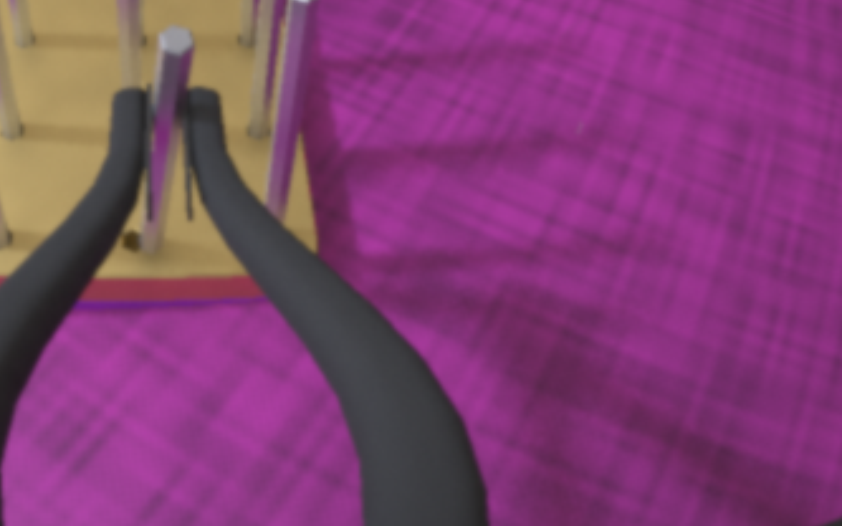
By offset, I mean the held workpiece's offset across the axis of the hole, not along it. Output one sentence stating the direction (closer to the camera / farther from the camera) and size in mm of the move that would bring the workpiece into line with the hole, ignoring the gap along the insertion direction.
Move it 1.5 mm farther from the camera.
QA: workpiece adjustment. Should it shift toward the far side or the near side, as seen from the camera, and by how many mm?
Far side, 1.5 mm
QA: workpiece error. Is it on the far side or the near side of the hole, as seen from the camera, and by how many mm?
Near side, 1.5 mm
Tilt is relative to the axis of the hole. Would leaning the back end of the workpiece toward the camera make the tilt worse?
Yes
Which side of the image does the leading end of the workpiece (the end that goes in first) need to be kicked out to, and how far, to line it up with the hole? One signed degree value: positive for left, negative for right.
-3°
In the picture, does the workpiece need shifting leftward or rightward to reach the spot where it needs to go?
It needs shifting leftward.
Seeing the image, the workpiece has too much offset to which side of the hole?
The right
